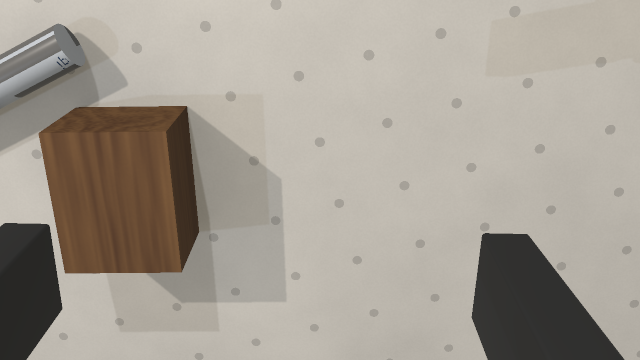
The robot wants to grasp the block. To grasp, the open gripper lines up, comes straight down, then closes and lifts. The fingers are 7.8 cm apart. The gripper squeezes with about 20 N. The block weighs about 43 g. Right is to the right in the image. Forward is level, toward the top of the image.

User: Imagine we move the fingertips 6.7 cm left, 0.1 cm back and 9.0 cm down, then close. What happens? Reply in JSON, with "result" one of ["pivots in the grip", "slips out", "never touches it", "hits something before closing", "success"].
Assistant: {"result": "never touches it"}

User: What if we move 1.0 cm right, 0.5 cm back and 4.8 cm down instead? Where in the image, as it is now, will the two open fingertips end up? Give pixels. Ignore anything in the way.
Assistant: (170, 193) and (470, 200)

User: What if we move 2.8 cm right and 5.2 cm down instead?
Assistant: (241, 170) and (537, 176)

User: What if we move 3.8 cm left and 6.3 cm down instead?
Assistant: (11, 155) and (288, 161)
